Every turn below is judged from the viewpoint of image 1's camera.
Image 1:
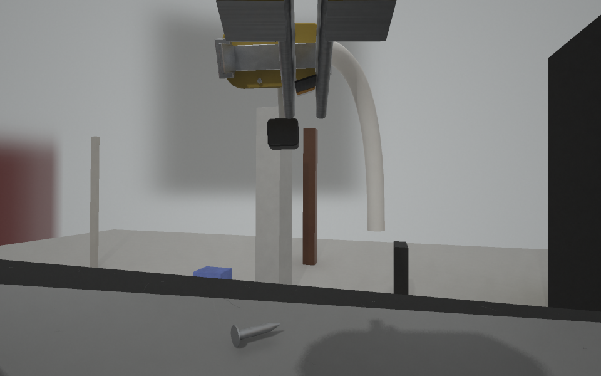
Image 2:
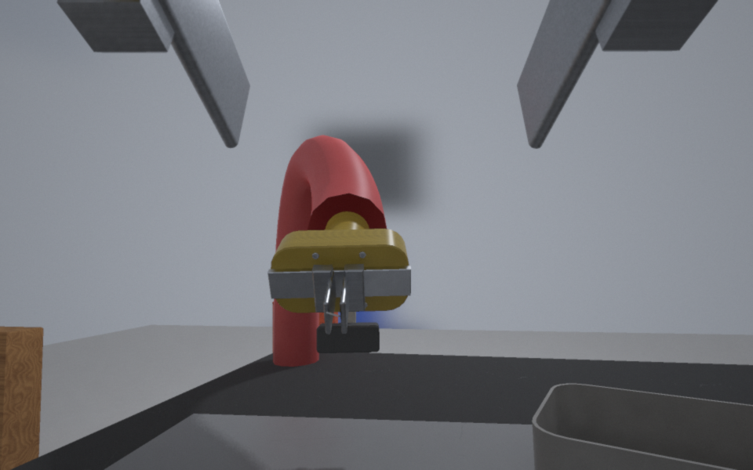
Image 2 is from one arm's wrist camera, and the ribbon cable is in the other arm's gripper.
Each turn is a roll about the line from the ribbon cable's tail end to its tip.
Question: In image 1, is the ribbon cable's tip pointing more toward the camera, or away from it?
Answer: away
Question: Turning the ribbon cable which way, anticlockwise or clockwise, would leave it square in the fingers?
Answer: clockwise
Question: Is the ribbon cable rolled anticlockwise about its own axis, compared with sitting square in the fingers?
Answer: yes
